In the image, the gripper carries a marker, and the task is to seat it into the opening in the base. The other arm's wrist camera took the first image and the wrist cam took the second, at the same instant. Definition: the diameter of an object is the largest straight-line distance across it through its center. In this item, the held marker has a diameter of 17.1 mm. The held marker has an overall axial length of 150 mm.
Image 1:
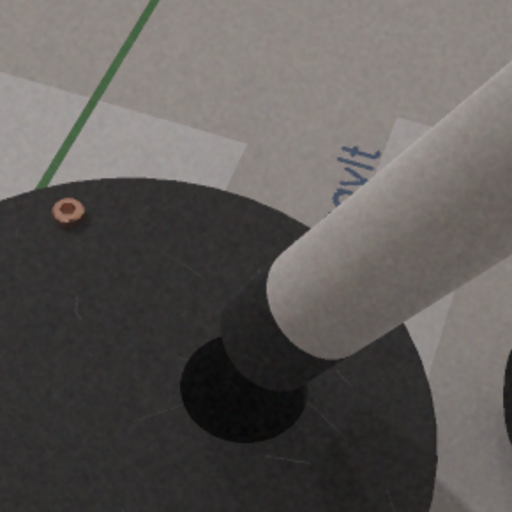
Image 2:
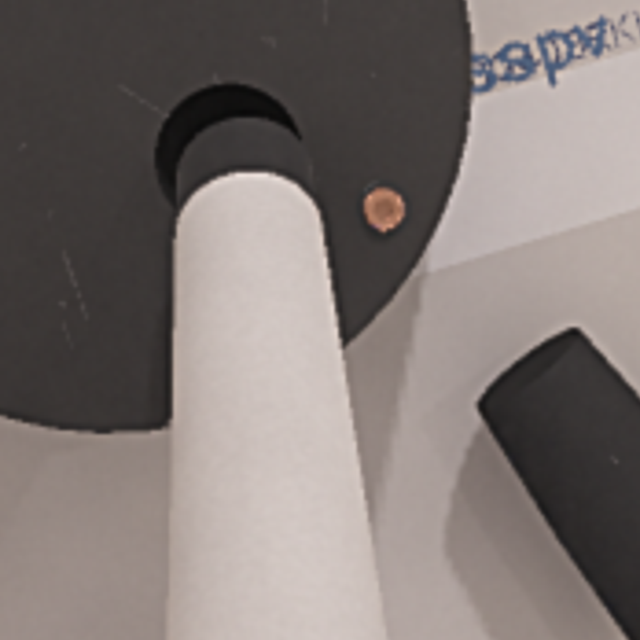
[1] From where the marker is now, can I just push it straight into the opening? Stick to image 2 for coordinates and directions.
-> Not yet. Tilt the marker's back end 7° left and 26° up in the image, pivoting on its leading end. Shift the marker 3 mm left and 2 mm up in the image. Then slide it straight in.
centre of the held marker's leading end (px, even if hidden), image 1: [269, 338]
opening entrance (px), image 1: [244, 386]
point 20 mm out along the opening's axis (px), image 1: [249, 313]
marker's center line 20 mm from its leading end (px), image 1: [340, 287]
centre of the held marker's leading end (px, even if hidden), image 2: [244, 173]
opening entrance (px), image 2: [229, 157]
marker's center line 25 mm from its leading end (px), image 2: [252, 283]
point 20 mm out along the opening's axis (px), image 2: [210, 163]
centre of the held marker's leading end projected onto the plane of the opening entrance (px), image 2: [253, 169]
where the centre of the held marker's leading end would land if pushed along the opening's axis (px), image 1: [265, 377]
